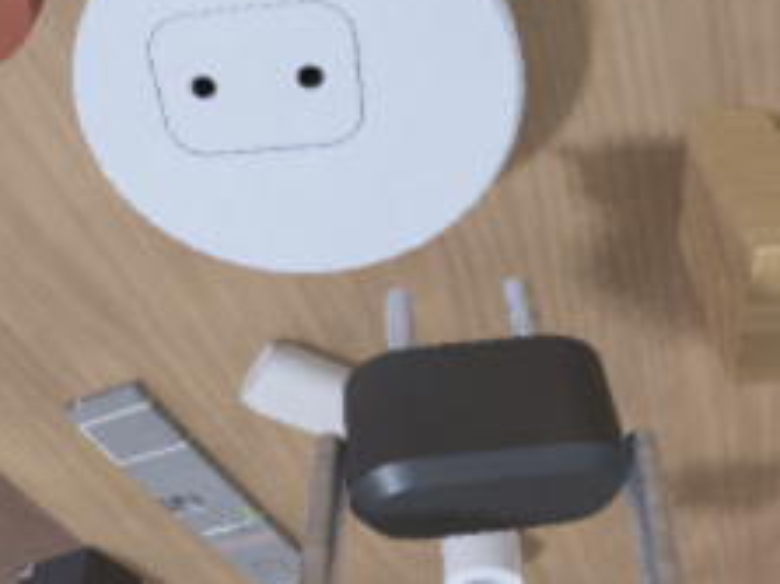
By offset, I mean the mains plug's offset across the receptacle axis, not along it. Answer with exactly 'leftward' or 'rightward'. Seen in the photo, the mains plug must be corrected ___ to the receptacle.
leftward

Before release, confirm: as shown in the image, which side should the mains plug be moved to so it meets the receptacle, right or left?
Left

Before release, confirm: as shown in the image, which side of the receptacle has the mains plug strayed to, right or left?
Right

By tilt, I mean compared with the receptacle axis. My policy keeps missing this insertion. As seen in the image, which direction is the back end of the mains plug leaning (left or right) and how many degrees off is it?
Right, 5 degrees

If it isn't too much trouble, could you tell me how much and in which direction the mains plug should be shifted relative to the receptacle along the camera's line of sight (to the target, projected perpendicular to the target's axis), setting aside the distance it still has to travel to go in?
16.9 mm toward the camera

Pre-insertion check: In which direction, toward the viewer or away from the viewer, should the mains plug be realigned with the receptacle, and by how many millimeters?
Toward the viewer, 16.9 mm

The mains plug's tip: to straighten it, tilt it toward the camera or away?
Away, by 2°.

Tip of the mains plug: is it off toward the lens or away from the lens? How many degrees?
Toward the lens, 2°

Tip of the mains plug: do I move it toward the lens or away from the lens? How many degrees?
Away from the lens, 2°
